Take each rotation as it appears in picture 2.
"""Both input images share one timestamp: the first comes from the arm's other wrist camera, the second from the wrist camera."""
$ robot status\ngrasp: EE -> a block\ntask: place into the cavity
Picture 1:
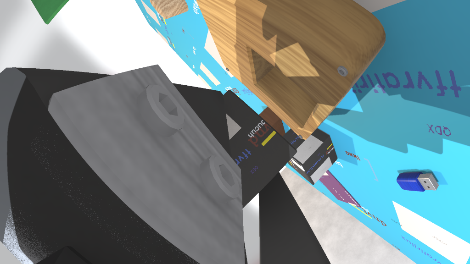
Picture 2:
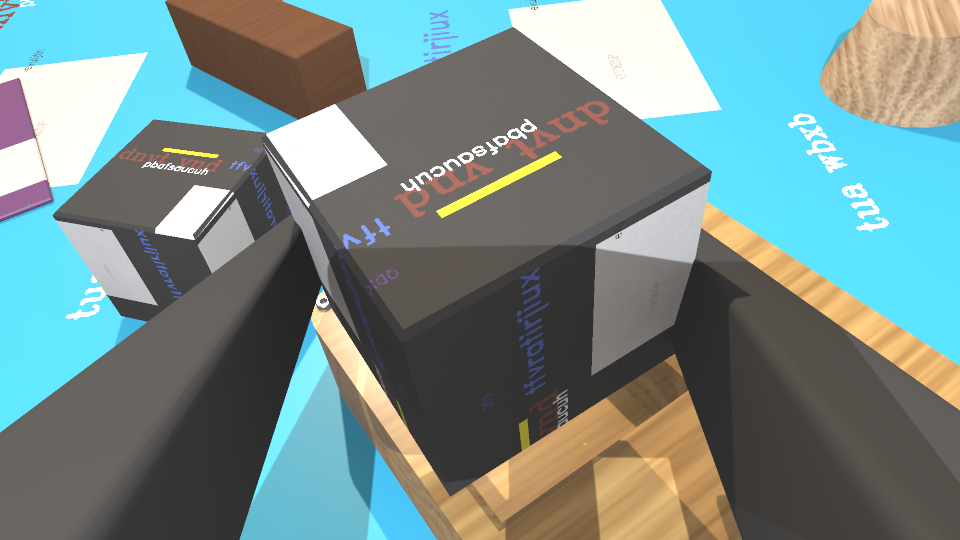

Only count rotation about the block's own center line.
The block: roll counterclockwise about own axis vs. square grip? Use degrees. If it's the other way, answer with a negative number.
32
